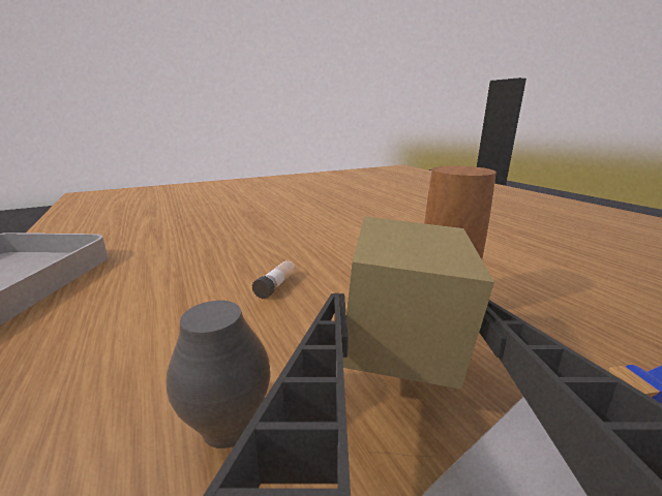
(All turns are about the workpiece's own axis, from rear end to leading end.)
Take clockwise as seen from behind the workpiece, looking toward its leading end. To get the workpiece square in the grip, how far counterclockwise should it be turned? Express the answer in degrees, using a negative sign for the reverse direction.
+4
